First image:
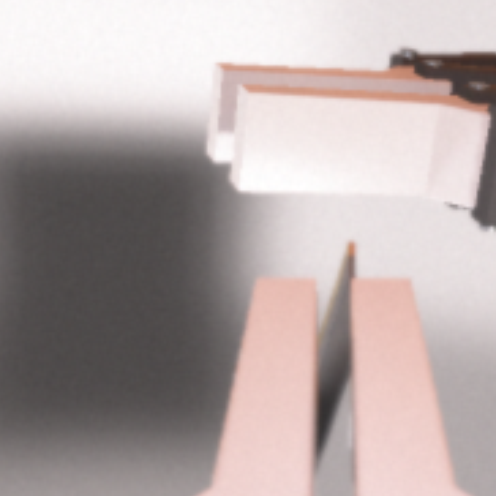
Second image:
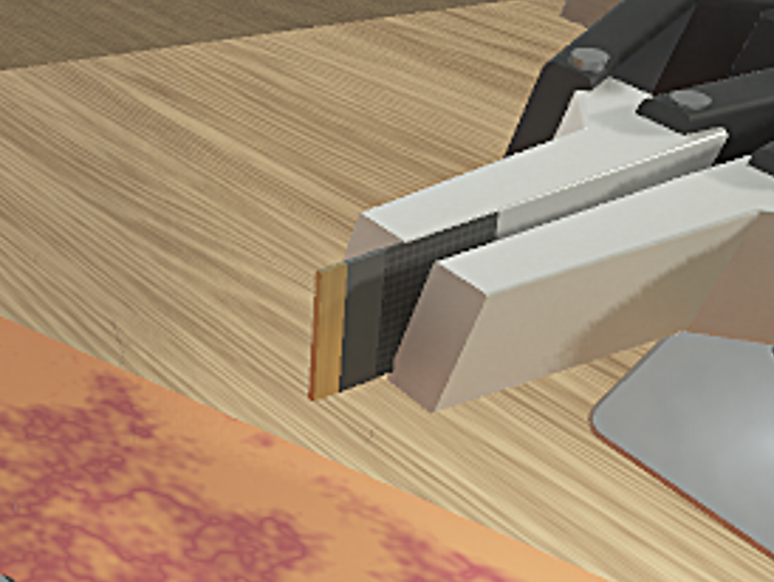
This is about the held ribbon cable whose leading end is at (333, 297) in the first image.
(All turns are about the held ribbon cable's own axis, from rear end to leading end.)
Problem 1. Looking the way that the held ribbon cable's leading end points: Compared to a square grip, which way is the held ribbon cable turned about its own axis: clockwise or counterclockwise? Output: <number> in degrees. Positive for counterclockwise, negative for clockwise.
-15

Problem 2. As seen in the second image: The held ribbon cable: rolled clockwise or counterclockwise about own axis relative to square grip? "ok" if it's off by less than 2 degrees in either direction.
counterclockwise

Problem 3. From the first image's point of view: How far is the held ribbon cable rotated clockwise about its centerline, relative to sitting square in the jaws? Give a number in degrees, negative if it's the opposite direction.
15
